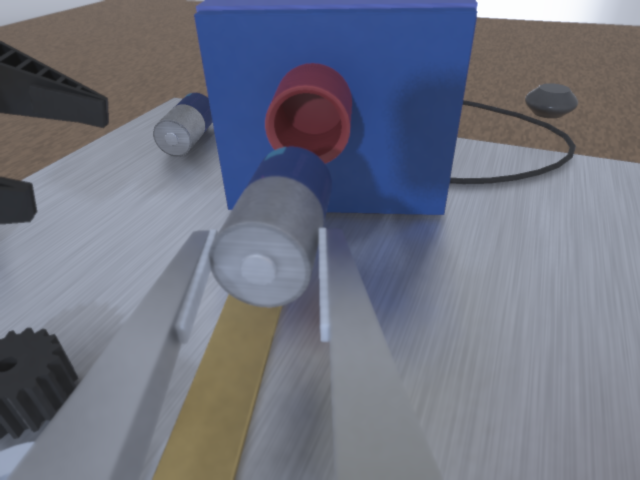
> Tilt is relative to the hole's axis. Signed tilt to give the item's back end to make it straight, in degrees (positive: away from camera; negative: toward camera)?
+4°

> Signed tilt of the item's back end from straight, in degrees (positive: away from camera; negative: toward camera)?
-4°

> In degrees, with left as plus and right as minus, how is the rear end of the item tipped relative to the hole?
+4°

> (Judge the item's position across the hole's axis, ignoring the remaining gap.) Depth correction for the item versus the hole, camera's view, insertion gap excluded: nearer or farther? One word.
nearer
